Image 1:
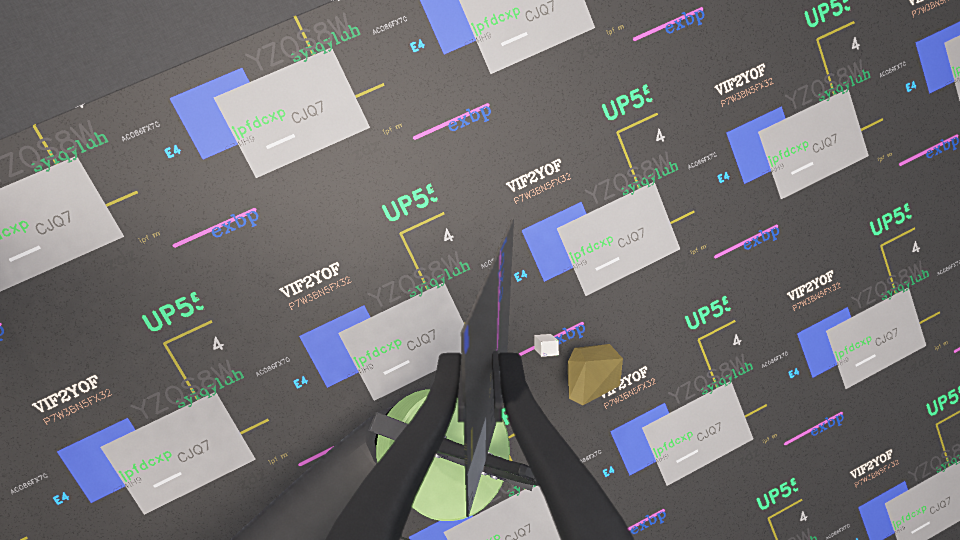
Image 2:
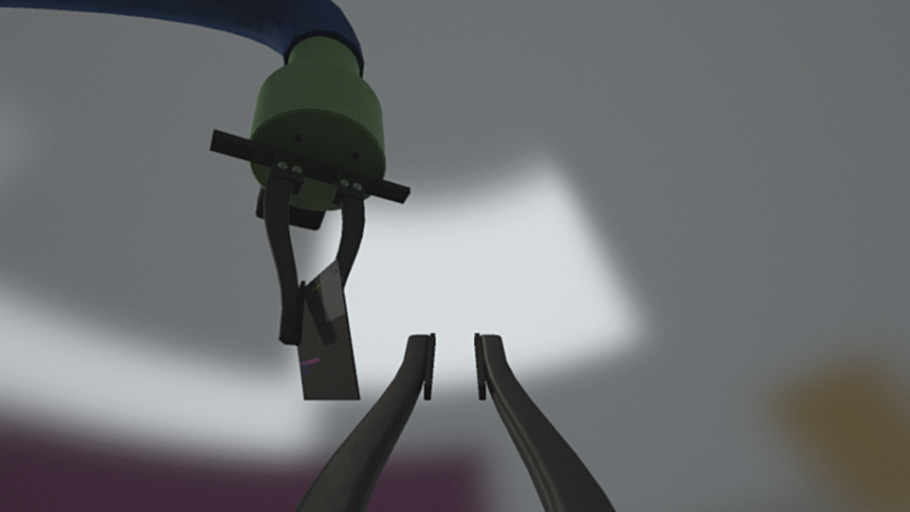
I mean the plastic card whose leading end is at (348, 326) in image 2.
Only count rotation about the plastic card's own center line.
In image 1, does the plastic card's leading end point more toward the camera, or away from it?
away
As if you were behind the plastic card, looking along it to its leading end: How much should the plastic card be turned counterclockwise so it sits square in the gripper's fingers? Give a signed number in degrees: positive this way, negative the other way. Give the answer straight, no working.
15.6
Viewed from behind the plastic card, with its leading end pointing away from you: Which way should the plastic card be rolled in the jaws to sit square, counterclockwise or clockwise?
counterclockwise
